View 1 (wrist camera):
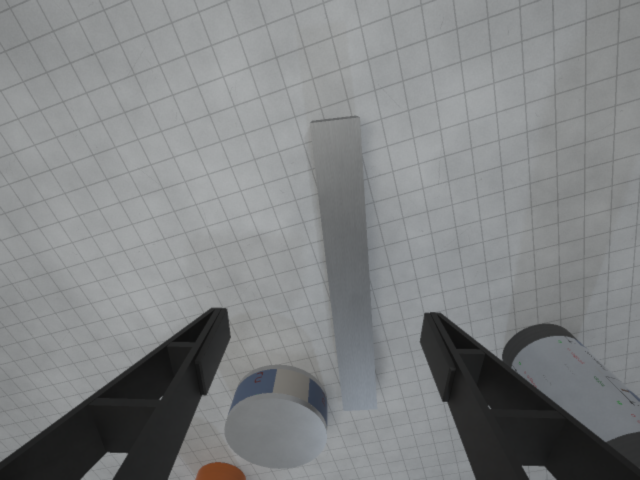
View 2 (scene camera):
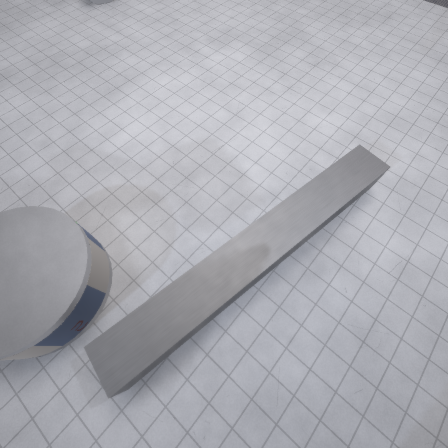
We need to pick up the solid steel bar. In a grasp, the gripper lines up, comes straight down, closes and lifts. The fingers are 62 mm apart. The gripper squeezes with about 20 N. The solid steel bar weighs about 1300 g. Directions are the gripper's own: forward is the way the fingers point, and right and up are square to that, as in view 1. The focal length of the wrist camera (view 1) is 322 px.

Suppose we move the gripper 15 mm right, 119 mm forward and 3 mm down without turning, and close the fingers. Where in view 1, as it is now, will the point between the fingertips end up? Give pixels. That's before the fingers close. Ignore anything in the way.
[350, 216]

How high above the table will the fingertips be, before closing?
11 mm

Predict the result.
It swings in the fingers, since they grip too far from its center of mass.

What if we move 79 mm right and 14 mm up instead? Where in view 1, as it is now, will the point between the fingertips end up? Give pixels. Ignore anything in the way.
[586, 294]

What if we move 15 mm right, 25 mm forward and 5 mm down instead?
[363, 297]
